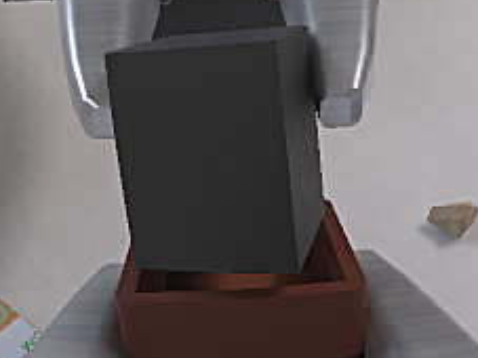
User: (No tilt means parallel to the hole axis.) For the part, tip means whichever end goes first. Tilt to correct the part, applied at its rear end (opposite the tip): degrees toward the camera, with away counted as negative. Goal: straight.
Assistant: 3°

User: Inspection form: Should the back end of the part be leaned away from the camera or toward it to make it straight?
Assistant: The back end should be leaned 3° toward the camera.

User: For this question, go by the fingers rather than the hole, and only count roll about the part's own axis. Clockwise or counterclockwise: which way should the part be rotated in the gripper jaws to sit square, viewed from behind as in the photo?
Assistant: Counterclockwise

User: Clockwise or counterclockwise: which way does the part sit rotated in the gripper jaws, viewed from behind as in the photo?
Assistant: Clockwise

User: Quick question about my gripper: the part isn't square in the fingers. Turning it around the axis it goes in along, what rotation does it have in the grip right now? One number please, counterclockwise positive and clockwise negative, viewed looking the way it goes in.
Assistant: -17°

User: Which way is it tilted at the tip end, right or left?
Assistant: right

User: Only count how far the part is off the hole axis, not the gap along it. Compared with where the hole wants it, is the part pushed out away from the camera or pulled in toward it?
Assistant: Pulled in

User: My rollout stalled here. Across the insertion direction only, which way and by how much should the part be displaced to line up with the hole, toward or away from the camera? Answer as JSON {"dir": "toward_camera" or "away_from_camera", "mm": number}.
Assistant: {"dir": "away_from_camera", "mm": 6.2}

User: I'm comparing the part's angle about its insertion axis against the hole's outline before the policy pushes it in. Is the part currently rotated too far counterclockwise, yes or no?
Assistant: No.

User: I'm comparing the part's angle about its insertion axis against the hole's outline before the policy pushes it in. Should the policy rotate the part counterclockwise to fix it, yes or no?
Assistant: Yes.

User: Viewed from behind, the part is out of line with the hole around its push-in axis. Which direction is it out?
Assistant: Clockwise
